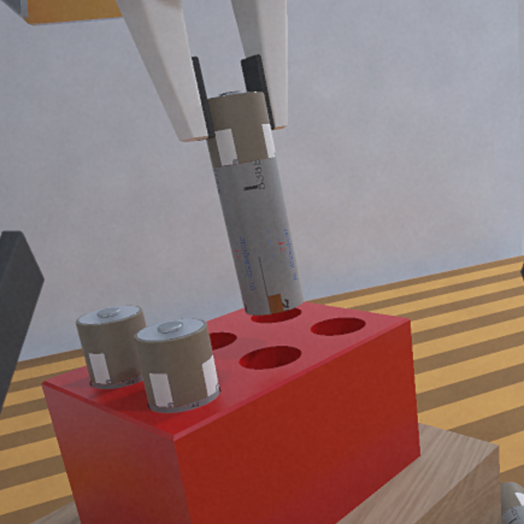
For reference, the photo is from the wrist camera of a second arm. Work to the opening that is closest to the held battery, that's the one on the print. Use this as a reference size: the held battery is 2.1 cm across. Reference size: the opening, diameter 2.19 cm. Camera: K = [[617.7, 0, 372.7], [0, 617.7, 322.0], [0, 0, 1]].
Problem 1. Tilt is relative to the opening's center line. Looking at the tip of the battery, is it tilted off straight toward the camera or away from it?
Toward

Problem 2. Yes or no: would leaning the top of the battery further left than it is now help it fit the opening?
no

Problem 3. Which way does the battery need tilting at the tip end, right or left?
Left

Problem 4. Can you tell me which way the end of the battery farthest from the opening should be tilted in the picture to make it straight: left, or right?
Right

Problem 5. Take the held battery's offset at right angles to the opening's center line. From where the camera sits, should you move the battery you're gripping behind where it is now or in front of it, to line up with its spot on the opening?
In front

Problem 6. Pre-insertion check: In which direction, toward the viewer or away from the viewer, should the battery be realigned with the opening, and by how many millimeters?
Toward the viewer, 6.4 mm

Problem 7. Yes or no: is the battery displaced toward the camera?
No

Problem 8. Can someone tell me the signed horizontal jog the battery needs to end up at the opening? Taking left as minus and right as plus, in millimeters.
-4.2 mm

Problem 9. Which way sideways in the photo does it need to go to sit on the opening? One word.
left

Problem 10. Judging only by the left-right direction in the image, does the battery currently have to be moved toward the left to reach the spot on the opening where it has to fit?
Yes
